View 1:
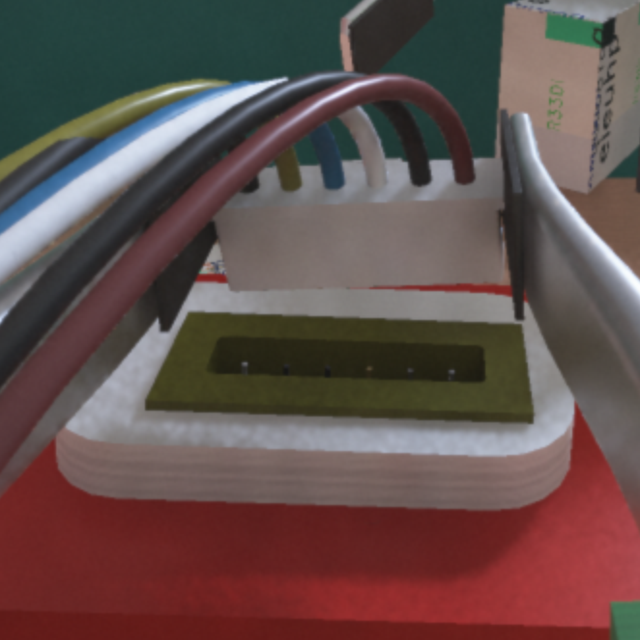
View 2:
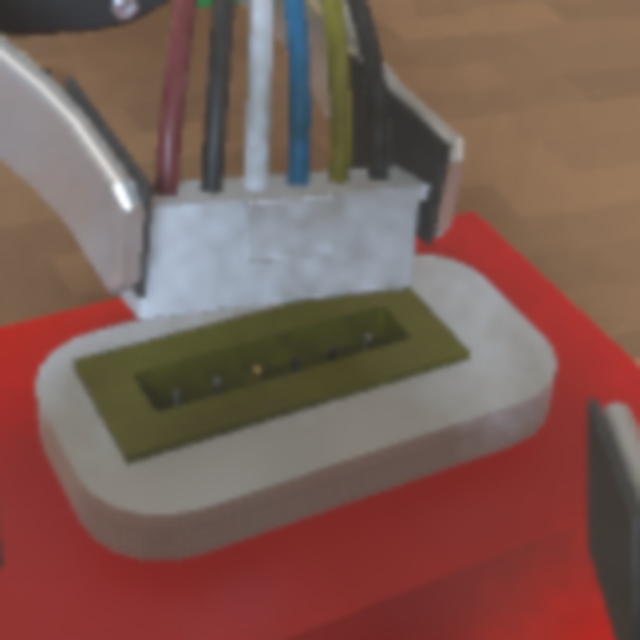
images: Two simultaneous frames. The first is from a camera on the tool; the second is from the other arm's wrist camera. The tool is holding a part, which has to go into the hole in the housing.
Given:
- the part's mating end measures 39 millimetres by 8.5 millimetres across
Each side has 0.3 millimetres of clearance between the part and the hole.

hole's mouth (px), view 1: (348, 358)
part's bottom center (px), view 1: (368, 267)
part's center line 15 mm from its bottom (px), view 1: (356, 182)
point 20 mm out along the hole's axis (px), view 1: (352, 232)
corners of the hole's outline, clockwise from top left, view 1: (219, 335), (483, 345), (486, 383), (203, 373)
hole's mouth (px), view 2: (276, 355)
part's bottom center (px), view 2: (271, 291)
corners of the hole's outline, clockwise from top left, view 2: (131, 373), (382, 304), (412, 338), (155, 413)
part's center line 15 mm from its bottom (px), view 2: (276, 186)
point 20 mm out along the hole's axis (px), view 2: (281, 239)
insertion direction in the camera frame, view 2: [-0.09, 0.84, 0.54]
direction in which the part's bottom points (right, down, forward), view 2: [-0.09, 0.94, 0.32]
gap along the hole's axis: 13.4 mm
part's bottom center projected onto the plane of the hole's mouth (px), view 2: (268, 368)
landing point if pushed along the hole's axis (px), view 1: (365, 350)
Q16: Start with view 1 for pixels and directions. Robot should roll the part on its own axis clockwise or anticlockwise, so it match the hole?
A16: anticlockwise
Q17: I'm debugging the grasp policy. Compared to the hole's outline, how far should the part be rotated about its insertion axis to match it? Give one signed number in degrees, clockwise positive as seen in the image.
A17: -3°
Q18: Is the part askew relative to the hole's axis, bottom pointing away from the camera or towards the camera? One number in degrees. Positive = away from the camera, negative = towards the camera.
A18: +12
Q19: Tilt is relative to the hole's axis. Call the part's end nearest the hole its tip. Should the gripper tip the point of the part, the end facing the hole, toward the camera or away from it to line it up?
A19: Toward the camera
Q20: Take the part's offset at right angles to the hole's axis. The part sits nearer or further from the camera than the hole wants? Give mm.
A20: Further, 2.0 mm.
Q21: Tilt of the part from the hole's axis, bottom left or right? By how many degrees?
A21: right, 8°
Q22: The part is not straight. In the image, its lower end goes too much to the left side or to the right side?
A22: right
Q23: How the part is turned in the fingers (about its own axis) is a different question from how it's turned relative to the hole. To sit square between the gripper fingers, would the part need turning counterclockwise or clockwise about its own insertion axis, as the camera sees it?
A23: Counterclockwise
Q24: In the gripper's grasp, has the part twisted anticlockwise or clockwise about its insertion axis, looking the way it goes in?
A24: Clockwise
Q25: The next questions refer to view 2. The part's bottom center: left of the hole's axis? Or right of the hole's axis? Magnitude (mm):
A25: left, 1.1 mm
